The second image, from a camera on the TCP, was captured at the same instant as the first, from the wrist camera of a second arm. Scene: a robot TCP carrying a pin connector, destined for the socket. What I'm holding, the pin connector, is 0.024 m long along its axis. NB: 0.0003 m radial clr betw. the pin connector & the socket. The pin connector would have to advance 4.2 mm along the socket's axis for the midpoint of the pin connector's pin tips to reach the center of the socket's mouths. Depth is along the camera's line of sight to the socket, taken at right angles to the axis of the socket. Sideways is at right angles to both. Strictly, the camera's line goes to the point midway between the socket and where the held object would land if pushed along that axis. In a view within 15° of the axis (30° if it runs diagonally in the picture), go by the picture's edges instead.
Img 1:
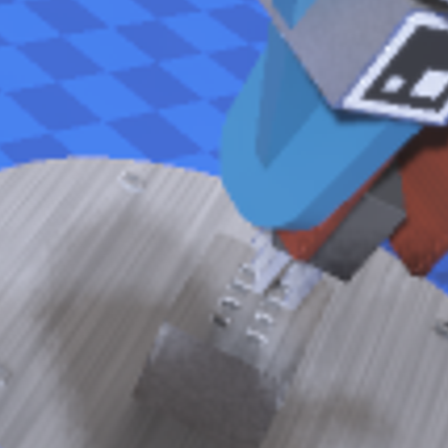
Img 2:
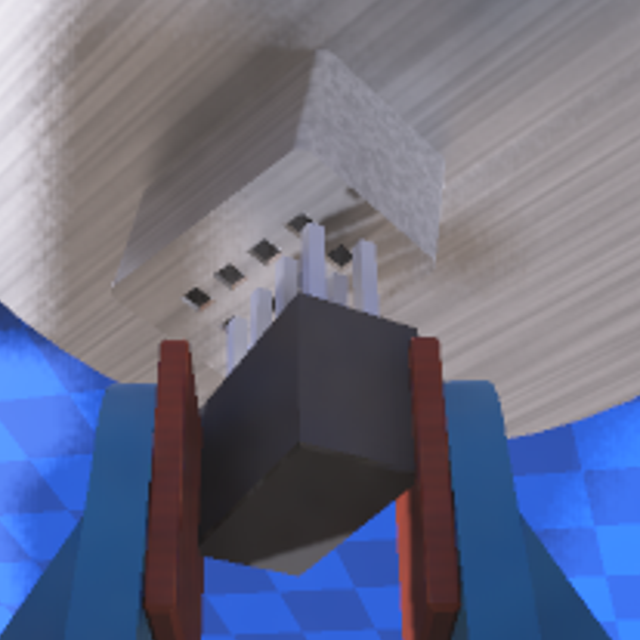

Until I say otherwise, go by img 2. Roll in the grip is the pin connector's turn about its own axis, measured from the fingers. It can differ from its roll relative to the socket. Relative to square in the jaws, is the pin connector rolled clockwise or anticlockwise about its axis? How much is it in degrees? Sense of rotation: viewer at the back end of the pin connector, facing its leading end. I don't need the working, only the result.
clockwise, 27.6°
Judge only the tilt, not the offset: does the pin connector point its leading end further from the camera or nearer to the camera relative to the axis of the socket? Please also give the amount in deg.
nearer, 6.4°
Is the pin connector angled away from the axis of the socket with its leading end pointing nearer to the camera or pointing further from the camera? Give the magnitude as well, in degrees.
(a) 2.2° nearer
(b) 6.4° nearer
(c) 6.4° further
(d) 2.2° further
b
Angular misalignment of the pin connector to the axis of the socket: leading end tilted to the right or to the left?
left
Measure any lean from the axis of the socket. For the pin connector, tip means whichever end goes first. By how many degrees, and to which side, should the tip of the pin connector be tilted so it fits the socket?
9.2° to the right
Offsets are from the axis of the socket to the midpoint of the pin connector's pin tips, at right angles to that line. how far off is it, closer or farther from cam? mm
closer, 4.3 mm
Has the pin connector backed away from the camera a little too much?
No
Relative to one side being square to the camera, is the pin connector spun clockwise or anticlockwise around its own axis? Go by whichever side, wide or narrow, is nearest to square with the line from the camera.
clockwise
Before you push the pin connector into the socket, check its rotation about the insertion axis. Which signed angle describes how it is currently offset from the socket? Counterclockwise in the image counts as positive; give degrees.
+16.2°
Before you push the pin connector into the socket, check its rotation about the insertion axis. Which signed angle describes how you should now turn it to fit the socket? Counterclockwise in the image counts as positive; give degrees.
-16.2°
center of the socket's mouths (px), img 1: (252, 303)
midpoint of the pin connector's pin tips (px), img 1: (271, 264)
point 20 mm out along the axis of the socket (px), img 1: (301, 196)
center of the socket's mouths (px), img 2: (267, 279)
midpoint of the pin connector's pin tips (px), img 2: (298, 285)
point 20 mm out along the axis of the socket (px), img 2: (232, 440)
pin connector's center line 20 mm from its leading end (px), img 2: (299, 476)
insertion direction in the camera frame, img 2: [0.14, -0.77, 0.62]
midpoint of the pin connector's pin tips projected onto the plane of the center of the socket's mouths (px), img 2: (304, 254)
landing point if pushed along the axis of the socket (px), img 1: (261, 285)
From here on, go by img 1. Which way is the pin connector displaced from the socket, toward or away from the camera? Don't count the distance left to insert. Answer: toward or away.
away
